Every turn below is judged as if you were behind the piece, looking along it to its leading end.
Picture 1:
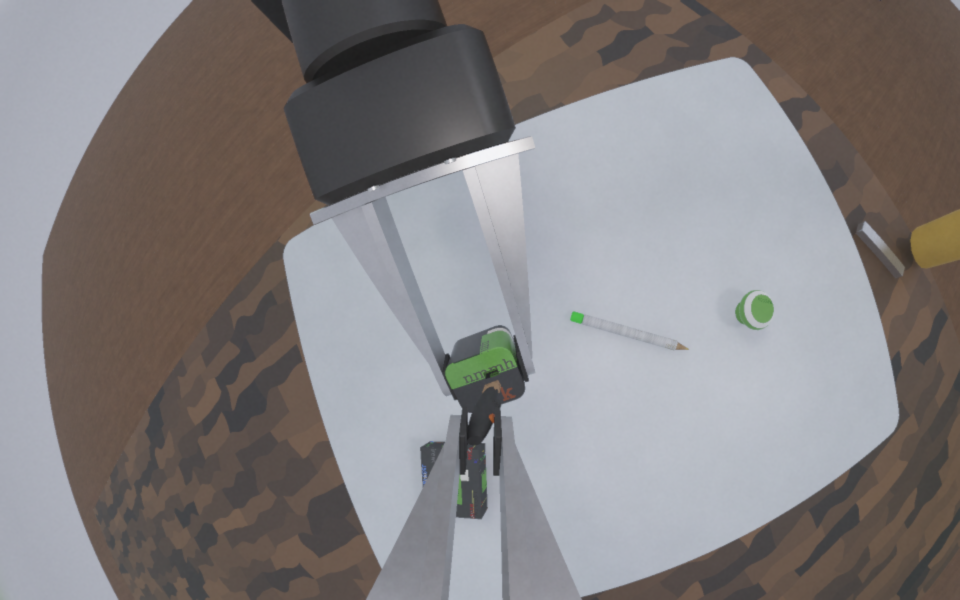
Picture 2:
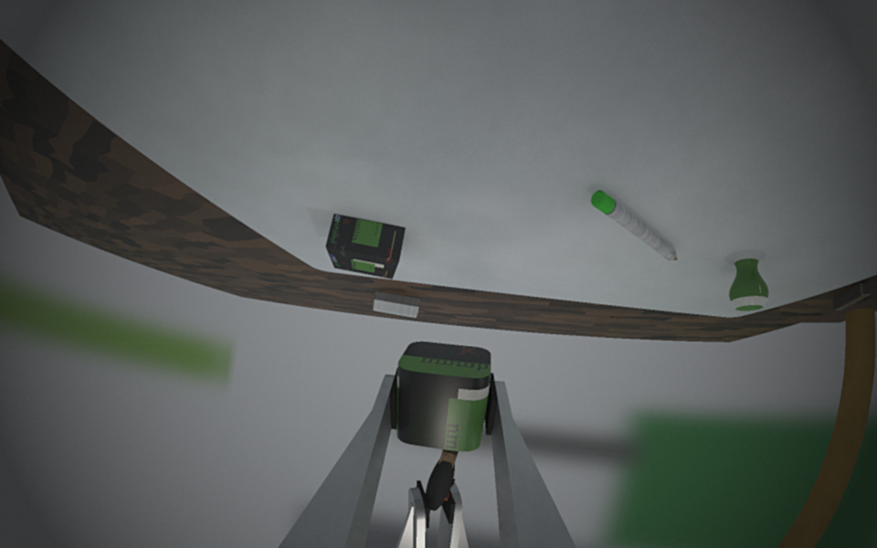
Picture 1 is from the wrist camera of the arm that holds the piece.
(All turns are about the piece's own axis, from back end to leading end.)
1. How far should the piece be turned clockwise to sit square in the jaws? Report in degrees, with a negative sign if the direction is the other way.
29.9
